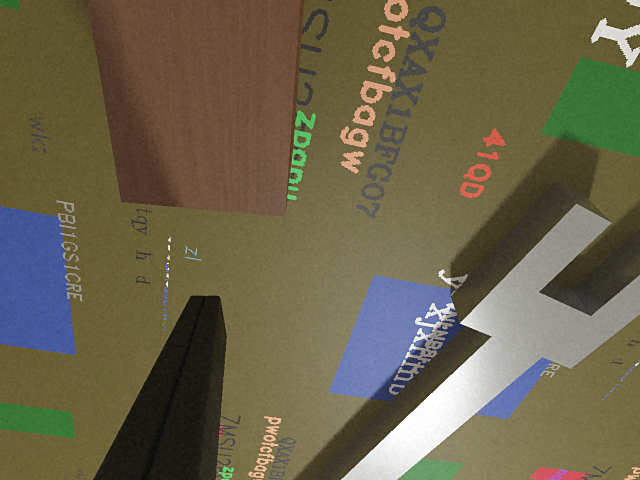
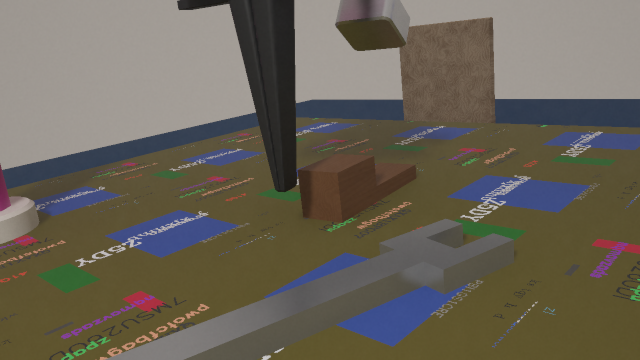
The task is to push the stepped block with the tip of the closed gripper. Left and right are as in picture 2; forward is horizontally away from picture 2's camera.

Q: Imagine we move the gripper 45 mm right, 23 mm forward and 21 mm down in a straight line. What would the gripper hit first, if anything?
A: The stepped block
